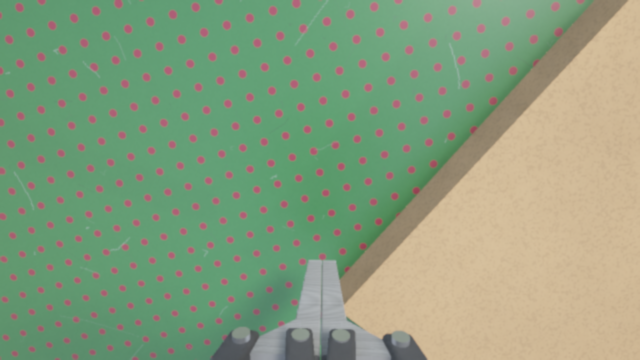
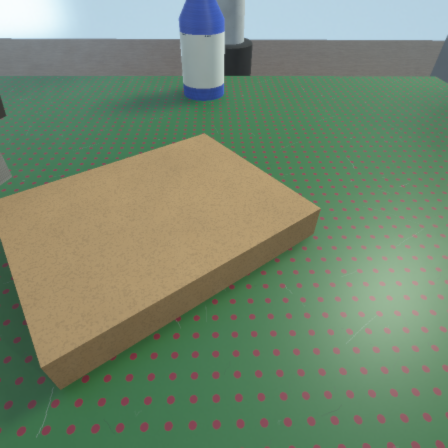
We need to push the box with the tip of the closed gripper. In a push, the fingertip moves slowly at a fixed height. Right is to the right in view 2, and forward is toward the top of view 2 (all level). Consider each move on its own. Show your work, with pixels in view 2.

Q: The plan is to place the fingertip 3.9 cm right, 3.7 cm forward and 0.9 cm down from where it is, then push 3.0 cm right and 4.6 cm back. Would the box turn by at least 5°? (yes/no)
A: Center of mass: [156, 218]
Path: [78, 164] to [98, 200]
Looking along the push, its line passes 2.8 cm right of the center of mass.
Pushing on the right turns it counterclockwise.
Answer: yes

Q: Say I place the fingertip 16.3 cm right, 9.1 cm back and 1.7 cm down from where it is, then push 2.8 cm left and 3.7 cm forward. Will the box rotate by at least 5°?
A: Center of mass: [156, 218]
Path: [240, 312] to [191, 257]
Looking along the push, its line passes 0.1 cm right of the center of mass.
That leaves almost no lever to turn it.
Answer: No.

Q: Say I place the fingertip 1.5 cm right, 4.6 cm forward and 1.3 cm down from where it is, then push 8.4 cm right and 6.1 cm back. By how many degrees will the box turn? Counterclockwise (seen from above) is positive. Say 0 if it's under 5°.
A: Center of mass: [156, 218]
Path: [55, 161] to [142, 209]
Looking along the push, its line passes 0.1 cm right of the center of mass.
That leaves almost no lever to turn it.
Answer: 0

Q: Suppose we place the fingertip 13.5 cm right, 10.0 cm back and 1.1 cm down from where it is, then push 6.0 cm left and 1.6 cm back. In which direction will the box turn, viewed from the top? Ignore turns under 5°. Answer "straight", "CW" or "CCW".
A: Center of mass: [156, 218]
Path: [183, 321] to [40, 353]
Looking along the push, its line passes 8.2 cm left of the center of mass.
Pushing on the left turns it clockwise.
Answer: CW
